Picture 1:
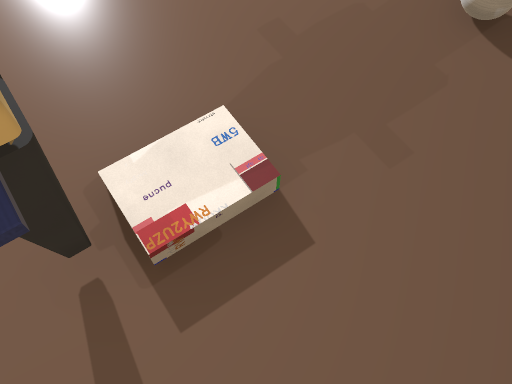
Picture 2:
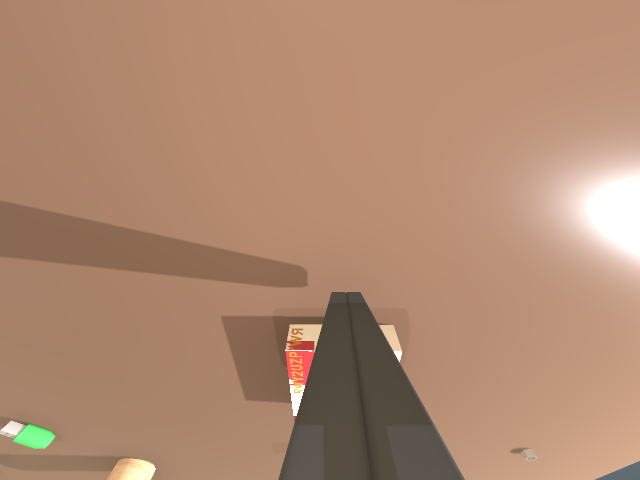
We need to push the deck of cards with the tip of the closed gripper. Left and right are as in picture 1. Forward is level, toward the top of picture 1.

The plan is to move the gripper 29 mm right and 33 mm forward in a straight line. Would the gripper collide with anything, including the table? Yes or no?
Yes
